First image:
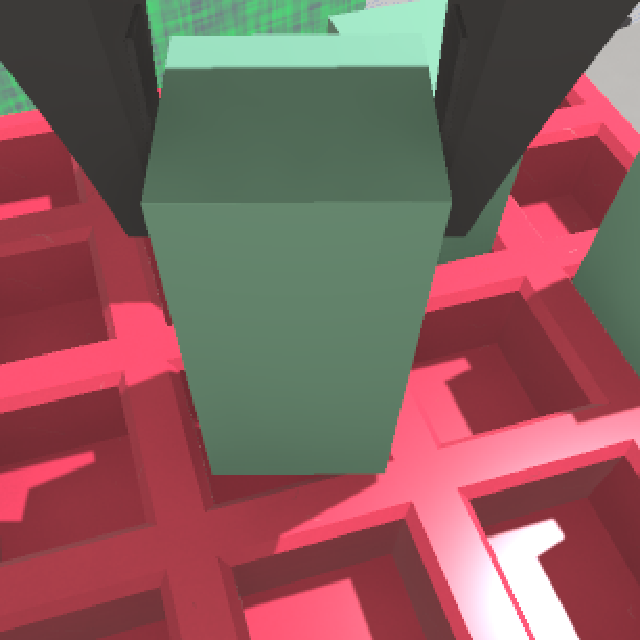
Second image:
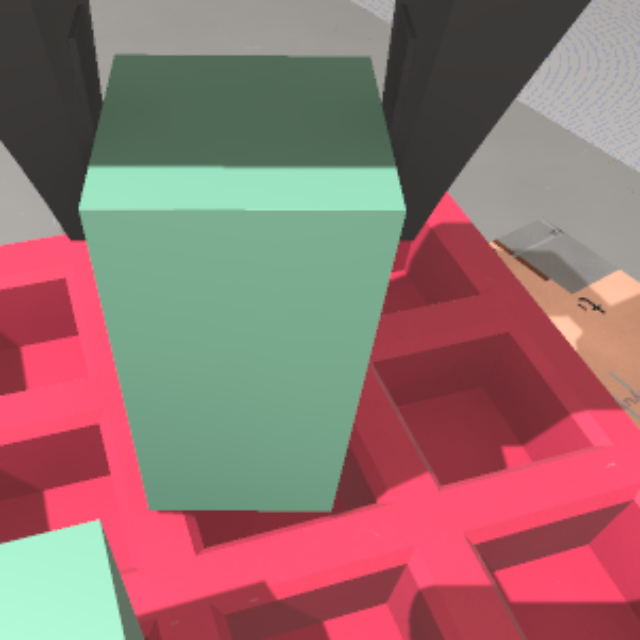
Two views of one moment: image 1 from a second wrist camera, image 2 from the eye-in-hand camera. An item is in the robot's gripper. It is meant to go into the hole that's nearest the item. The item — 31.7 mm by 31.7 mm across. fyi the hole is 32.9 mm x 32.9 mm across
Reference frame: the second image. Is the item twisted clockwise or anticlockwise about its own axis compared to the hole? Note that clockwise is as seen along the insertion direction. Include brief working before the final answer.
Across its tip, its midline runs from x=155, y=437 to x=324, y=438
Matched to the hole, that would run from x=157, y=457 to x=319, y=419
So it's rolled about 17° clockwise
Final answer: clockwise
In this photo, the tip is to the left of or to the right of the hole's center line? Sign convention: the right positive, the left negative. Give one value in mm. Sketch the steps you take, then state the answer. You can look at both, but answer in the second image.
Tip at x=240, y=438, hole at x=265, y=447
Gap along the axis ≈ 2.2 mm
Pushed straight in, it lands at x=240, y=445
Its miss has a component of 25.0 px to the left
Scale that way ≈ 5.26 px/mm
Offset = 25.0 / 5.26 = 4.8 mm
Final answer: -4.8
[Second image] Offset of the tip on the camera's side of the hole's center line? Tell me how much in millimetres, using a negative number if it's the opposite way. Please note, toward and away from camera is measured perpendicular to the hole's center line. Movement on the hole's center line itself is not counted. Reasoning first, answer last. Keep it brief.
The second image: tip at x=240, y=438, hole at x=265, y=447
The first image: tip at x=298, y=403, hole at x=274, y=408
Let g be the gap along the axis, d the offset away from the second image's camera, and s the offset to the right in the second image
s ≈ -4.8 mm
In the second image it looks 1.5 mm out along the axis: 0.6 g + 0.8 d + 0.03 s = 1.5
In the first image it looks 0.6 mm out along the axis: 0.58 g - 0.81 d + 0.09 s = 0.6
Solving: g = 2.3 mm, d = 0.4 mm
Final answer: -0.4
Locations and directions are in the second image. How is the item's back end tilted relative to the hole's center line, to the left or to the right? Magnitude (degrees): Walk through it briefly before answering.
Tip at x=240, y=438
50 mm back along its center line: x=242, y=180
If it were straight, that would be at x=242, y=180
The difference has a component of 0.0 px to the right
At about 8.4 px/mm, that's 0.0 / 8.4 = 0.0 mm
Its back end leans asin(0.0 / 50) = 0° that way
Final answer: 0°
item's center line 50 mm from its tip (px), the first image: x=296, y=164
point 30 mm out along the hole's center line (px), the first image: x=267, y=295
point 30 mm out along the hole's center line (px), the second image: x=273, y=326
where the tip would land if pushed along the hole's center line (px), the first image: x=298, y=410
